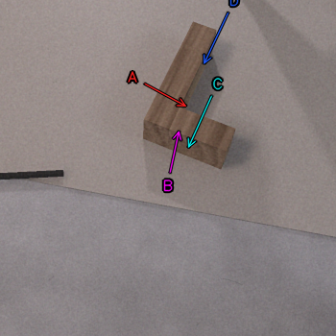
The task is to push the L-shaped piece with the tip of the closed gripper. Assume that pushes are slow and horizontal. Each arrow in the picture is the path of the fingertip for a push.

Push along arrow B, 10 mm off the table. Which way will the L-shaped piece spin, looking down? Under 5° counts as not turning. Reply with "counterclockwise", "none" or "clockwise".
none
